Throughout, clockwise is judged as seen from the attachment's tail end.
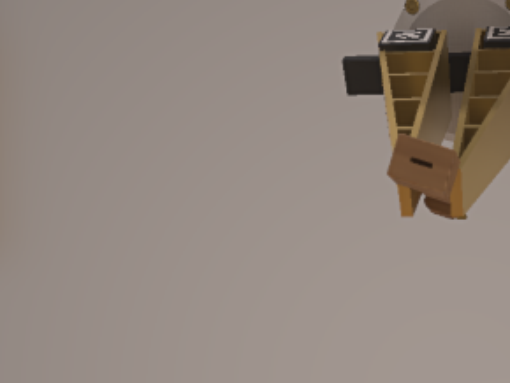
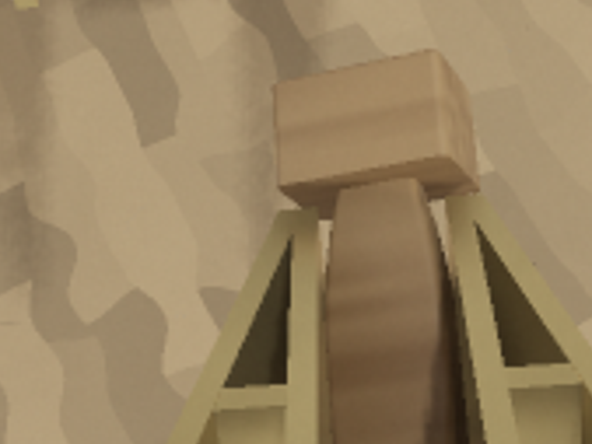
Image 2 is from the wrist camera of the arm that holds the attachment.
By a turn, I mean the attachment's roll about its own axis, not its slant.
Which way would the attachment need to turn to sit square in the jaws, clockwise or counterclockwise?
Clockwise
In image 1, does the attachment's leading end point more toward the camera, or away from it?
Toward
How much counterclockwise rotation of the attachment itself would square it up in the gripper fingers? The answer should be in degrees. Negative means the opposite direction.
-17
